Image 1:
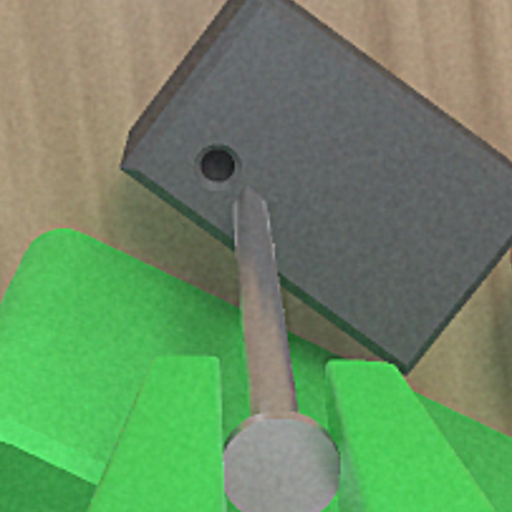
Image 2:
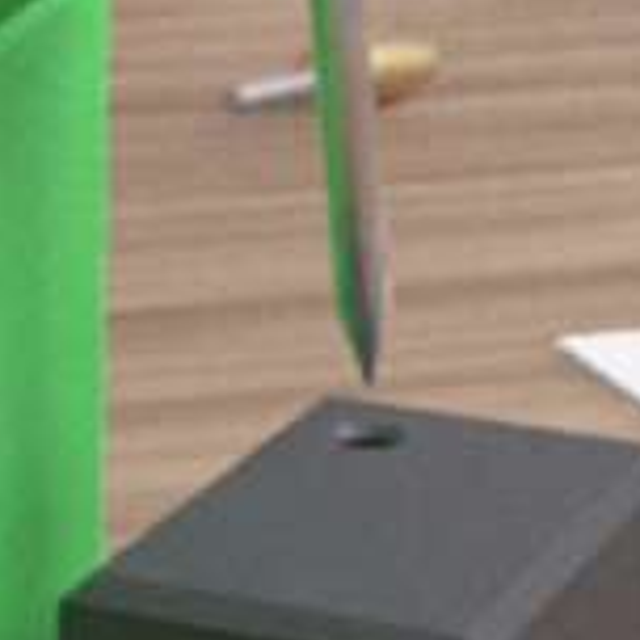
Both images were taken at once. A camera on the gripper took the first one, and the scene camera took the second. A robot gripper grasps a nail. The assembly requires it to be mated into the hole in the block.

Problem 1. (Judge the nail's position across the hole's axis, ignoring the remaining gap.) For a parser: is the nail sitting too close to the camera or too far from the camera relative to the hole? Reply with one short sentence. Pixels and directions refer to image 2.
It is too close to the camera.
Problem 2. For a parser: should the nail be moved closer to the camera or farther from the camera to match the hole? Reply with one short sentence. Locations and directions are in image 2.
It should be moved farther from the camera.
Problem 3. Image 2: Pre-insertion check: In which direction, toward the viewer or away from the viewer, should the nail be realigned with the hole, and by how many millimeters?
Away from the viewer, 3.9 mm
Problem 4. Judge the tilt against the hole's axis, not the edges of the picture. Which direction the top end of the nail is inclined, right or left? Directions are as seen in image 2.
It is inclined to the left.
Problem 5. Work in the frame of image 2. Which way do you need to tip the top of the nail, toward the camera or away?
away
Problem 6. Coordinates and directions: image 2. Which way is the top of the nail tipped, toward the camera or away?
toward
